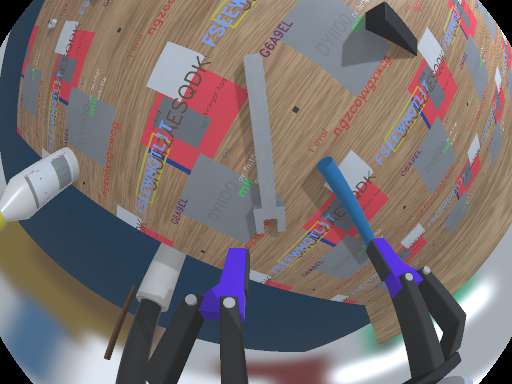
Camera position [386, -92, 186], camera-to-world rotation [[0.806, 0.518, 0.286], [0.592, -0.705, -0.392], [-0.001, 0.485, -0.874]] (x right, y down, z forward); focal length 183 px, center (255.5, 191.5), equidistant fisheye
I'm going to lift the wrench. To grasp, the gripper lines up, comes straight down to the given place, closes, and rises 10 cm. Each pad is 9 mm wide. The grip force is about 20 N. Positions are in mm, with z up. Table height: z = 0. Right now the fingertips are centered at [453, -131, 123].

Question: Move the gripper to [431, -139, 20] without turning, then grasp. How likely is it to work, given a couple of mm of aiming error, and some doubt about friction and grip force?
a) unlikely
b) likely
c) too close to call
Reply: a
